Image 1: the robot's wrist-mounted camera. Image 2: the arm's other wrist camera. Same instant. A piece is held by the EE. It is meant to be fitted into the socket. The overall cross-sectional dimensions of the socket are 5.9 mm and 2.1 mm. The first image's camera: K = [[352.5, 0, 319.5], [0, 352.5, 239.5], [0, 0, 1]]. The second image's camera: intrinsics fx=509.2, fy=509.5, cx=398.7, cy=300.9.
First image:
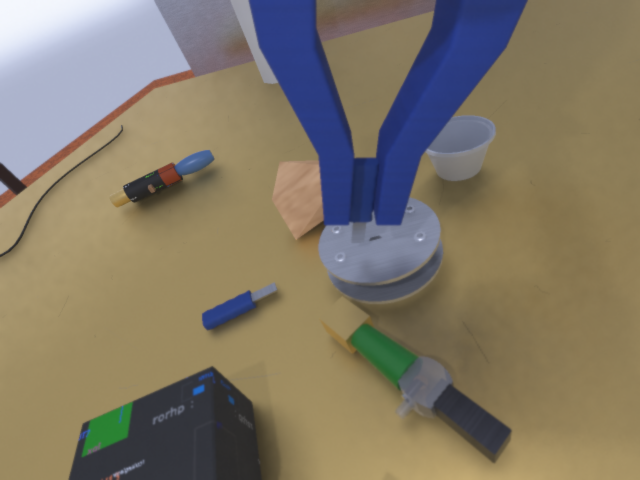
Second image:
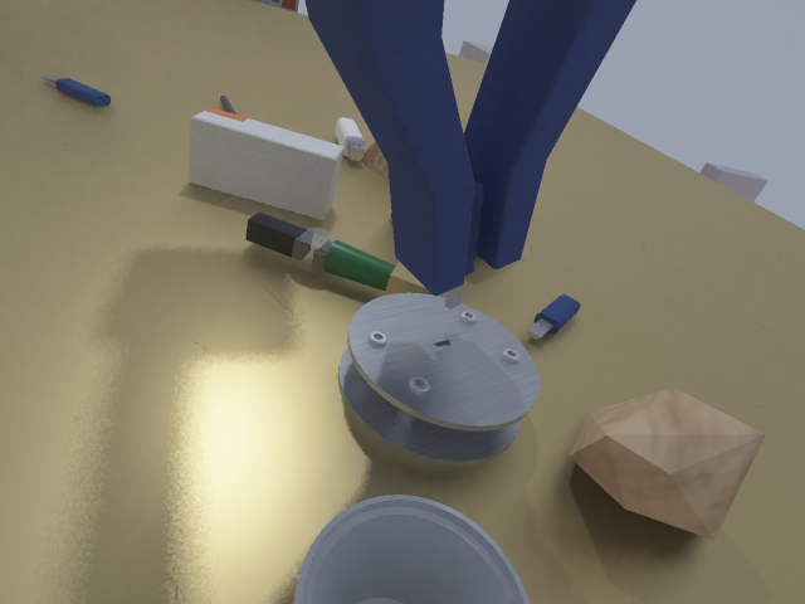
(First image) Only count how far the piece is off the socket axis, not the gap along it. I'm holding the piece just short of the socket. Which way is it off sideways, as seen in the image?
Left.
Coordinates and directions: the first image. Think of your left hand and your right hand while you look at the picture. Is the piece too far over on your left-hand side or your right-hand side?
It's too far over on the left-hand side.
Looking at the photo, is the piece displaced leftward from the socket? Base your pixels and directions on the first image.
Yes
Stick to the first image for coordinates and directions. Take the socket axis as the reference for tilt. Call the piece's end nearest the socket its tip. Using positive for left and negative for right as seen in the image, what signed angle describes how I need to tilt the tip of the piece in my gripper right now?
-18°
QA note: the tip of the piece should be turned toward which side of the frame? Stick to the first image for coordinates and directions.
Right
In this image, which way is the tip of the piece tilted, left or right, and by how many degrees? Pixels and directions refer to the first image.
Left, 18 degrees
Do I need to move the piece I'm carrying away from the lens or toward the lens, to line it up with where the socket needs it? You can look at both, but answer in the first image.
I need to move it away from the lens.
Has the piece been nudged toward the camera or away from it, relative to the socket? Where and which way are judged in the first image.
Toward it
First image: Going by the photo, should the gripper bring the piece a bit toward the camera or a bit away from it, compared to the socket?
A bit away from the camera, 6.4 mm.
